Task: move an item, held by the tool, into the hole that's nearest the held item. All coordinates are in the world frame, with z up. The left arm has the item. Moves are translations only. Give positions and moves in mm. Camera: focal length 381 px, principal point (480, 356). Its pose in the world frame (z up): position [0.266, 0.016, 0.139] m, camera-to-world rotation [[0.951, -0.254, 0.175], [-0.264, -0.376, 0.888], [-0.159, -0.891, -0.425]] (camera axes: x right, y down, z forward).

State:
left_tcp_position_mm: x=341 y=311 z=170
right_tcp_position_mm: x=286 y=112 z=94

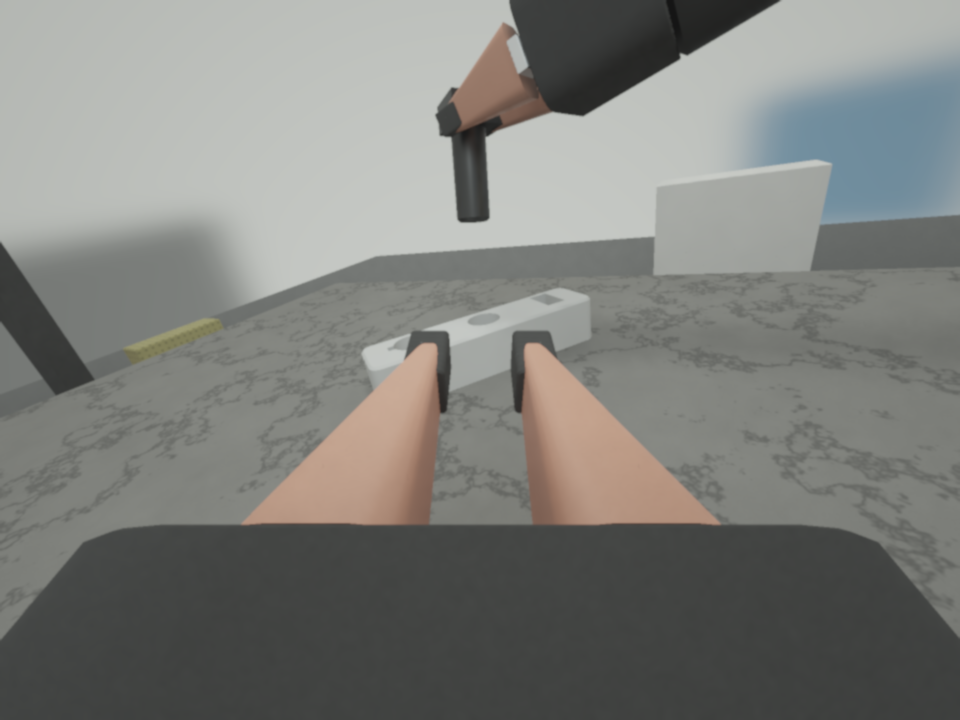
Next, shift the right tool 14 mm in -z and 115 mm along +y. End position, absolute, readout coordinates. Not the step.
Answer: x=286 y=227 z=80
